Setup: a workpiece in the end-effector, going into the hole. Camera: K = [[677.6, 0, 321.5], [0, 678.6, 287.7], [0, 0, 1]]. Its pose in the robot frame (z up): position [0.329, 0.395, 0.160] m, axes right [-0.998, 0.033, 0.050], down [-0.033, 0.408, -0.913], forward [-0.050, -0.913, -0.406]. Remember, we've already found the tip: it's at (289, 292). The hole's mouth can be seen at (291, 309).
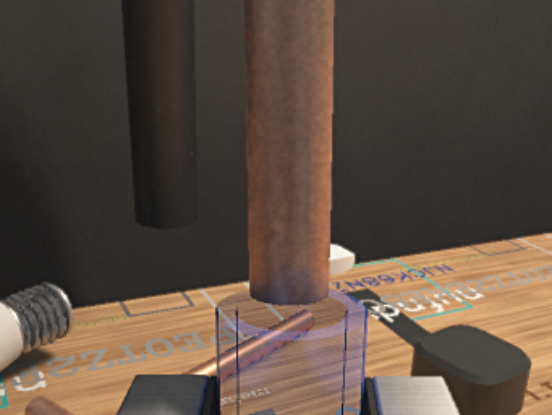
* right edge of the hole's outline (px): (347, 310)
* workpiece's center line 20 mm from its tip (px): (289, 141)
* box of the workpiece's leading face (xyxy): [249, 281, 328, 305]
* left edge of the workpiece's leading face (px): (249, 292)
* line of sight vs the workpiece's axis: 72.4°
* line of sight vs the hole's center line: 68.7°
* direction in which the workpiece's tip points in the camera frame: [-0.01, 0.96, 0.30]
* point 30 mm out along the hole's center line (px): (295, 61)
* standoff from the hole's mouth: 0.4 mm
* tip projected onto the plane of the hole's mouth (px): (289, 295)
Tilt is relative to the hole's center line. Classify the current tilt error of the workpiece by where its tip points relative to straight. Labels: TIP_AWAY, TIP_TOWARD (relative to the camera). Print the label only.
TIP_TOWARD
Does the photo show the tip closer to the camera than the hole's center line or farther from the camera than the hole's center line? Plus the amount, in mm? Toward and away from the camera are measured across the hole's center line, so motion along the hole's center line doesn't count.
5.3 mm farther
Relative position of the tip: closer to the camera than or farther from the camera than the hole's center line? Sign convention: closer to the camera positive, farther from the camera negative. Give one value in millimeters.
-5.3
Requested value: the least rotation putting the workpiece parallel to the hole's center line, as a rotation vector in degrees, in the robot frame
[-2, -1, 0]
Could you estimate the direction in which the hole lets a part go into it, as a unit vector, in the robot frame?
[-0.02, 0.08, -1.00]
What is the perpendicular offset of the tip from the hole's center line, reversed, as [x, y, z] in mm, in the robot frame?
[-0.4, 5.3, 0.4]
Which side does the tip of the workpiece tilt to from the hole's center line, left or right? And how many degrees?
0.8° right
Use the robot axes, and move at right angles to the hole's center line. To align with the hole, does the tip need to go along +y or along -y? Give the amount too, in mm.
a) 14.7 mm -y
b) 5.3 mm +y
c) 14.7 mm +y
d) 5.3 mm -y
b
